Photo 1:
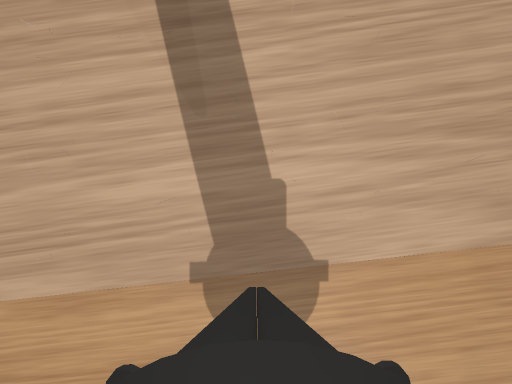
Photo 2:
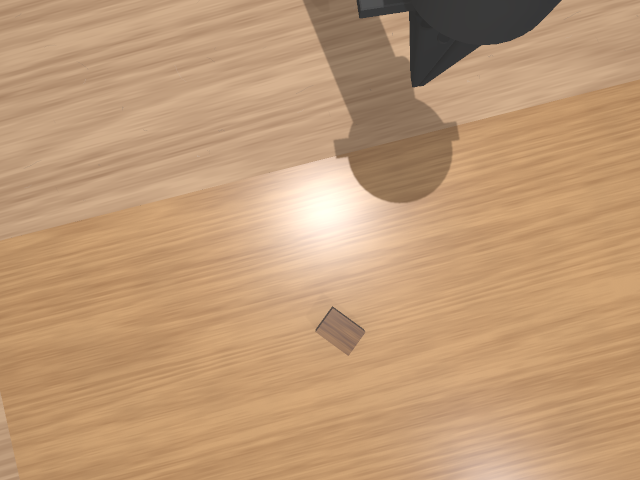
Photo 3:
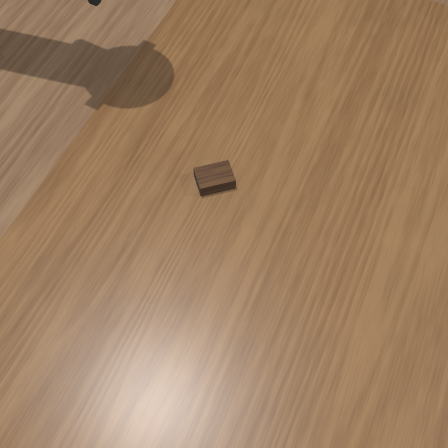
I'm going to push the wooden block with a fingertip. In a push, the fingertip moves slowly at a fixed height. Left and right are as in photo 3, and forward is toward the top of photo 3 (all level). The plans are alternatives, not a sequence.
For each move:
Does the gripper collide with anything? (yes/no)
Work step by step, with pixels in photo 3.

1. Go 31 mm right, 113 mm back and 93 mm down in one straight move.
Path of the gripper's tip: [95, 3] to [132, 164]
Height above the table: 81 mm to -12 mm
After 132 mm, a finger hits the table at [131, 146].
Answer: yes

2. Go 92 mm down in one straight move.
Path of the gripper's tip: [95, 3] to [111, 77]
Height above the table: 81 mm to -10 mm
After 83 mm, a finger hits the table at [112, 71].
Answer: yes
